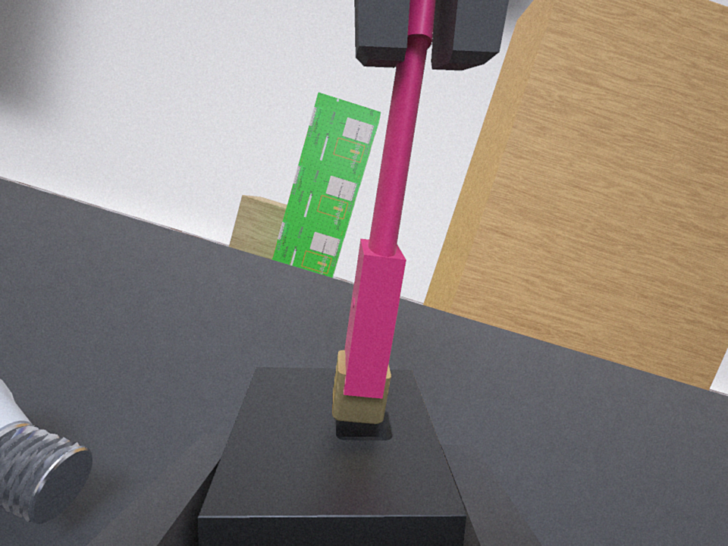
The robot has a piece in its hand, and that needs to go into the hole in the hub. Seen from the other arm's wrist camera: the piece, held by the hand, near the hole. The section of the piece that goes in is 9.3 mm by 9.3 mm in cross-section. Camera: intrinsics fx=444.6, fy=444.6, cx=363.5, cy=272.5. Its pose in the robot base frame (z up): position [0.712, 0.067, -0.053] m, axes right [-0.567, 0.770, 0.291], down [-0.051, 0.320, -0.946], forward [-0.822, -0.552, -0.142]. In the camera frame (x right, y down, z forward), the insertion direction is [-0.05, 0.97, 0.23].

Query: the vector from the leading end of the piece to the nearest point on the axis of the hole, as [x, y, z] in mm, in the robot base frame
[-1.3, 0.7, 0.4]

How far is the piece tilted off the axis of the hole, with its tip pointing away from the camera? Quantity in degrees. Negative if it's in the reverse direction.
+3

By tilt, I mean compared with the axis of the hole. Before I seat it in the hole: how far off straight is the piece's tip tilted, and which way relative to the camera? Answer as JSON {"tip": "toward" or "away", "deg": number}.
{"tip": "away", "deg": 3}

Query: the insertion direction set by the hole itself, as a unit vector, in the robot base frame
[-0.21, 0.15, -0.97]

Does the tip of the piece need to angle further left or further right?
Further right

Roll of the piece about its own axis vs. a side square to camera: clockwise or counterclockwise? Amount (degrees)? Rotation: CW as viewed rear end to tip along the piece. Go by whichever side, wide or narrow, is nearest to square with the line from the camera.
7° counterclockwise

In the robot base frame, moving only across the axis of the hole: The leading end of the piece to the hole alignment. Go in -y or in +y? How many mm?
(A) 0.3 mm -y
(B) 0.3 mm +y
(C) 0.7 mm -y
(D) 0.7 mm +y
D

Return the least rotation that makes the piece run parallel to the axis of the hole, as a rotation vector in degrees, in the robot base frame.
[6, 1, -1]

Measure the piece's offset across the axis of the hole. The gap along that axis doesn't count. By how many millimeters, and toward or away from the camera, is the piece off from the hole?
0.7 mm toward the camera.

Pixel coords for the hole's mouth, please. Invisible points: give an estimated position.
(363, 423)

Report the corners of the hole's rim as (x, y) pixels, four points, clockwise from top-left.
(335, 408), (387, 409), (393, 440), (336, 439)

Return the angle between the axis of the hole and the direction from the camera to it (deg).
58

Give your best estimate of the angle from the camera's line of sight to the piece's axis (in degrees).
57

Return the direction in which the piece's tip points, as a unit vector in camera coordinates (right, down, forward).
[-0.14, 0.95, 0.27]

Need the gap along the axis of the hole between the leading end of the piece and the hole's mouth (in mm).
3.6

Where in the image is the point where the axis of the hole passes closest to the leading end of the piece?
(364, 406)

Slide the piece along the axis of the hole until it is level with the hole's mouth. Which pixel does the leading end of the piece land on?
(355, 425)
